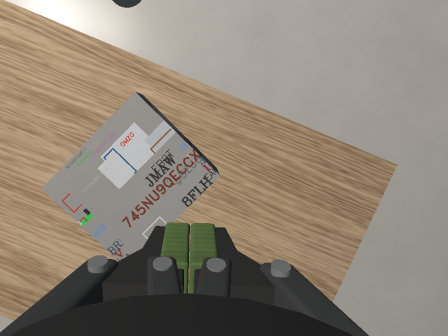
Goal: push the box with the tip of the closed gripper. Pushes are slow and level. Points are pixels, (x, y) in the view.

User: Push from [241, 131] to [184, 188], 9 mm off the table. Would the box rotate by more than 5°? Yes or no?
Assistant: Yes
